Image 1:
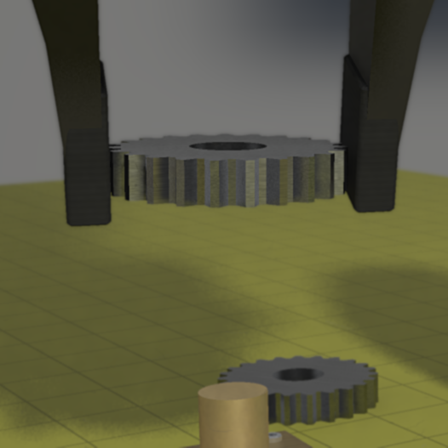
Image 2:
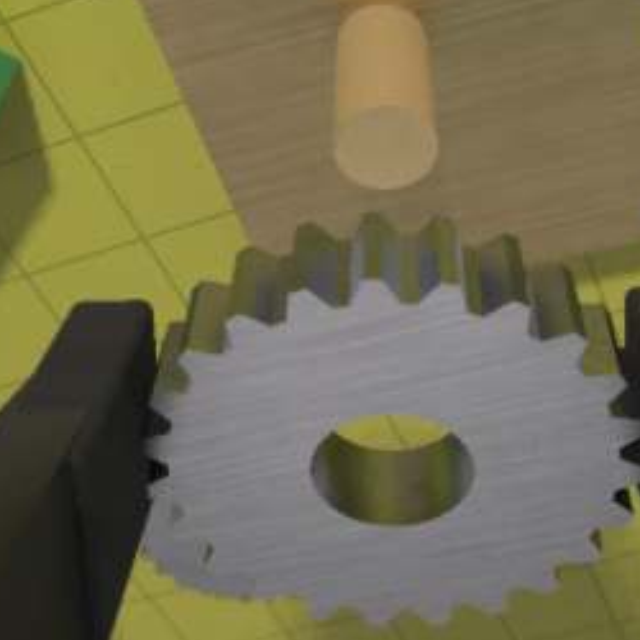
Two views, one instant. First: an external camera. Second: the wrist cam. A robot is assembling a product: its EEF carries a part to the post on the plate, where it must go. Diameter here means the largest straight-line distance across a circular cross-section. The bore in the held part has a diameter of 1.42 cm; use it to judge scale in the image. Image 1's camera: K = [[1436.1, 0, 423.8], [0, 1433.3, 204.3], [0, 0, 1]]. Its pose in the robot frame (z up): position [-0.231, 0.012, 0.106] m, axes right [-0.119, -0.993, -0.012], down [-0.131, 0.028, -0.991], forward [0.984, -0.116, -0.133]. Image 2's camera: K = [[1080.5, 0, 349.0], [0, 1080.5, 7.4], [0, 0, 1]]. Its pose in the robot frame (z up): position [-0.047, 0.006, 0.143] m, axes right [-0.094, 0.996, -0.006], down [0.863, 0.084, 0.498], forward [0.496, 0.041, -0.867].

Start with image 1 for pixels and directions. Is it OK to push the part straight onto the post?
Yes. It's lined up and straight, so guide it straight on.
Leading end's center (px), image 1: [228, 189]
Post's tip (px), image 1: [232, 390]
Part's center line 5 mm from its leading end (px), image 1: [228, 162]
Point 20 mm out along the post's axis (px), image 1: [229, 286]
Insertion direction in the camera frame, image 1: [0.01, 0.99, 0.13]
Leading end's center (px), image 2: [391, 398]
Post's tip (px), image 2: [385, 148]
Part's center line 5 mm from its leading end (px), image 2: [391, 443]
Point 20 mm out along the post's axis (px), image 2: [389, 261]
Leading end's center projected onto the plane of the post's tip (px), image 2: [383, 147]
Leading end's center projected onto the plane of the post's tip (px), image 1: [234, 391]
